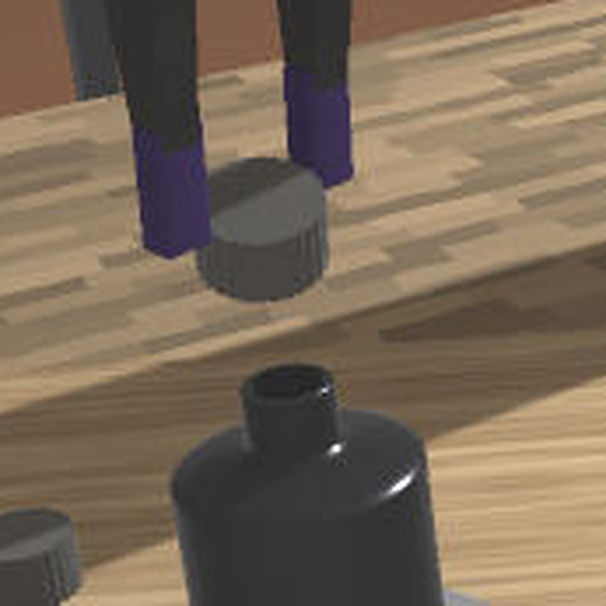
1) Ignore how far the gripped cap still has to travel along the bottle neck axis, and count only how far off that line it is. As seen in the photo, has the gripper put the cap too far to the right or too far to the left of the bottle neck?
It has put it too far to the left.

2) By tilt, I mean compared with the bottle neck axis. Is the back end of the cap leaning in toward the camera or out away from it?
toward

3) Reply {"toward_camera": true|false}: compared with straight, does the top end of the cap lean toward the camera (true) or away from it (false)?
{"toward_camera": true}

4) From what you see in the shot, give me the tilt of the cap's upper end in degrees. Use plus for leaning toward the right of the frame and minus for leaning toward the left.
3°

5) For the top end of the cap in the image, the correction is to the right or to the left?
left

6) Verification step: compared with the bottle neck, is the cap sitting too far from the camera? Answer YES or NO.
NO

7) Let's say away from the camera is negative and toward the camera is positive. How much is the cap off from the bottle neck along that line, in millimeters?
+3.0 mm

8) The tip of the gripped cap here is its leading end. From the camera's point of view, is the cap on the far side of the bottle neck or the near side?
The near side
